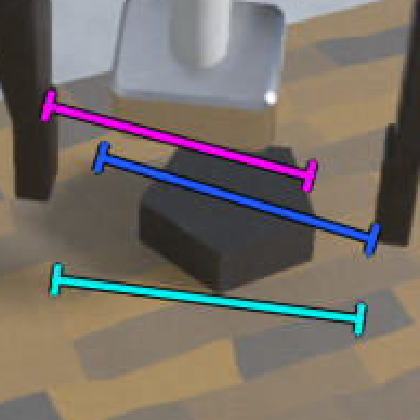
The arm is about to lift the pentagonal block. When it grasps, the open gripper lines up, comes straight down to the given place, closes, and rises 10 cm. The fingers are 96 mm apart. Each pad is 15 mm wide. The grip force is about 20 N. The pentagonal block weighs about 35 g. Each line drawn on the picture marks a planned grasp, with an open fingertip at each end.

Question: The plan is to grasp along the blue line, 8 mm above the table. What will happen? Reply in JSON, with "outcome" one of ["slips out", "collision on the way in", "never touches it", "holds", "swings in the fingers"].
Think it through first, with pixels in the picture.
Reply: Open fingertips: (101, 157) and (372, 239)
Way in: clear.
The fingers overlap it by 10 mm from their tips.
Width at the pads: 52 mm
Once gripped, the pads press on it about 20° from head-on.
Weight: about 35 g
Center of mass: (229, 210), 8 mm horizontally from the middle of where it's gripped
The pads can hold that.
Answer: {"outcome": "holds"}
